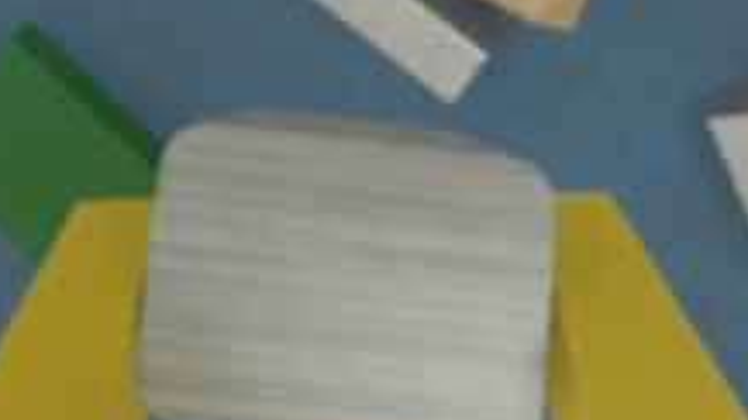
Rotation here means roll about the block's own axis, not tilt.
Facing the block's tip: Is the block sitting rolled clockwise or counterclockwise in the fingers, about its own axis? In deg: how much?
7° counterclockwise
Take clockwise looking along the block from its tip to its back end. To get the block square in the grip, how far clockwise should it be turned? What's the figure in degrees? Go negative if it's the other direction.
7
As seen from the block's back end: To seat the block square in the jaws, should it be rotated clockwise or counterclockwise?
counterclockwise
